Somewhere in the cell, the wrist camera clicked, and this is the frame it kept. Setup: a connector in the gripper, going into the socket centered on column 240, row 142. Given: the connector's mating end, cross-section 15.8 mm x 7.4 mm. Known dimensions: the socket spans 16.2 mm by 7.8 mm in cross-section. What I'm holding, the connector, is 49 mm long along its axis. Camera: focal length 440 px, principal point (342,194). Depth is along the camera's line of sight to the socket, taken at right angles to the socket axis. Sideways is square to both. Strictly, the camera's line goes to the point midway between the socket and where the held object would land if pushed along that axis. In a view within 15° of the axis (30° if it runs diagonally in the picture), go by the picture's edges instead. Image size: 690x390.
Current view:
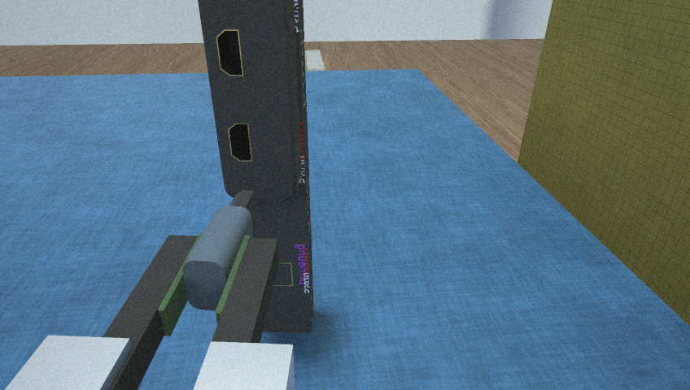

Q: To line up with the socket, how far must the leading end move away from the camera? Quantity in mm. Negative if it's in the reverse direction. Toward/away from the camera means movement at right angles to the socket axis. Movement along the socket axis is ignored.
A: -14.6

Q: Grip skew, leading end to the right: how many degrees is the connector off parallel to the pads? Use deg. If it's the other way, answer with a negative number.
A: +2

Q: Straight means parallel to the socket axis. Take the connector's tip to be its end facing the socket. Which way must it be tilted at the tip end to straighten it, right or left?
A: left

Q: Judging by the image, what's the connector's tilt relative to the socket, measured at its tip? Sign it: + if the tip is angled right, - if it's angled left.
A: 2°

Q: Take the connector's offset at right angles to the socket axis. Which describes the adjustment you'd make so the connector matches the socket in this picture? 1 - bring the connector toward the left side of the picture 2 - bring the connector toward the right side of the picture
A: 1

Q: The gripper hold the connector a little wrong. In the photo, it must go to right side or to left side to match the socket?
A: Left side
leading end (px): (246,207)
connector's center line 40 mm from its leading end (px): (214,268)
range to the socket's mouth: 19.0 cm
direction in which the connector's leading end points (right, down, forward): [0.05, -0.46, 0.89]

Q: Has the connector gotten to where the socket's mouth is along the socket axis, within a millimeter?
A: no
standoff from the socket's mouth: 20.1 mm
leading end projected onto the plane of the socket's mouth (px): (256,184)
